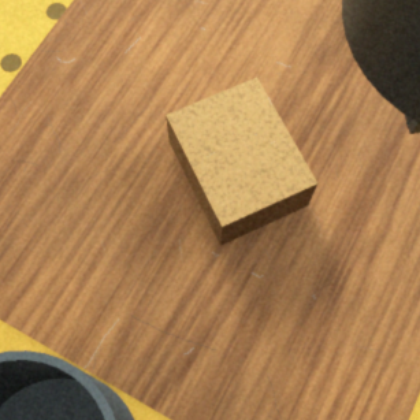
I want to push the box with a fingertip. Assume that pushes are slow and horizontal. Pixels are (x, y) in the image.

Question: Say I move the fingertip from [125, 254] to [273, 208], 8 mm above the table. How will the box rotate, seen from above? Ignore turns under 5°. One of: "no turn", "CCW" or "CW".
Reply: CCW
